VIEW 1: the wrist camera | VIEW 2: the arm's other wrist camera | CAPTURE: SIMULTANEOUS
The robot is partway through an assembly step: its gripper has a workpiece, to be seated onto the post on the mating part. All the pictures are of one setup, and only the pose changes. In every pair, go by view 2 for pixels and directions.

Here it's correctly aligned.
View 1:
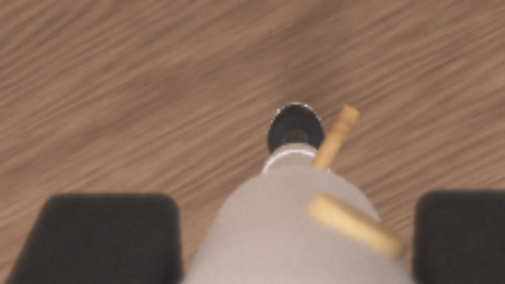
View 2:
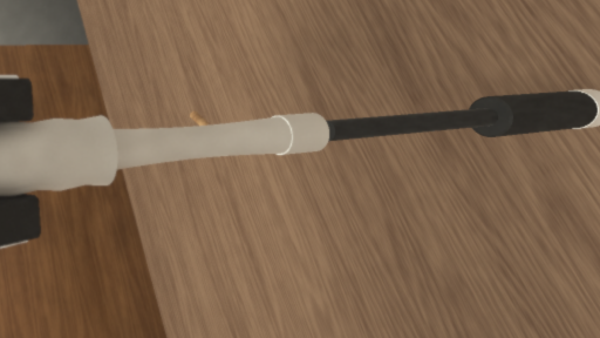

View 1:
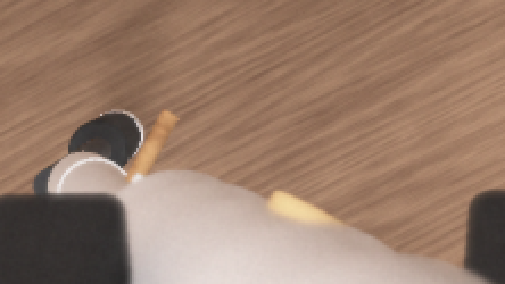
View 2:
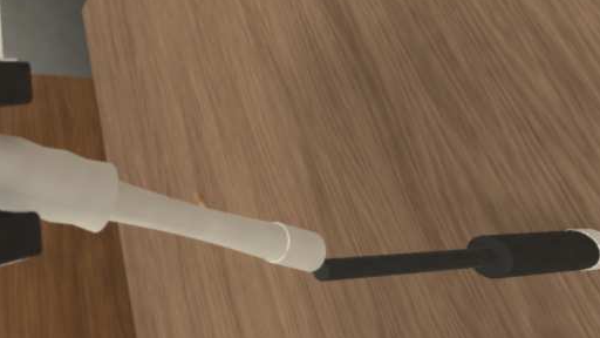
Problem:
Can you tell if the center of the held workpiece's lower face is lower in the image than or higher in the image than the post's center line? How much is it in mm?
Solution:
4.5 mm higher
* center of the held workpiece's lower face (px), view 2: (310, 251)
